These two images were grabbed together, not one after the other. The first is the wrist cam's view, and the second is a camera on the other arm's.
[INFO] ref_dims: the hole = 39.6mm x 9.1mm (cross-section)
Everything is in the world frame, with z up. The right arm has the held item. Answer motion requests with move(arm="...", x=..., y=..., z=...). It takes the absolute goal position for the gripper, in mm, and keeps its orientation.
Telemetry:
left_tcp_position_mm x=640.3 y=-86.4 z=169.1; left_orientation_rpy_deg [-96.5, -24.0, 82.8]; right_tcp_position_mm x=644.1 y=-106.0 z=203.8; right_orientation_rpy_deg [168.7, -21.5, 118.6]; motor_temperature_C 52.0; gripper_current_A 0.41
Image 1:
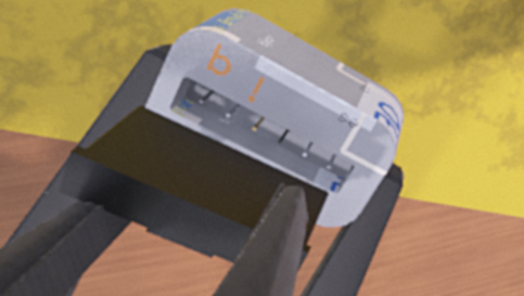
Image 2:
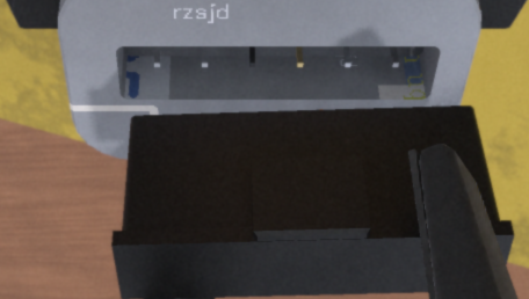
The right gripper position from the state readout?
x=644.1 y=-106.0 z=203.8
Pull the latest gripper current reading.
0.41 A
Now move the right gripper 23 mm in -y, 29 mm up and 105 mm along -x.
move(arm="right", x=539.1, y=-129.0, z=232.8)
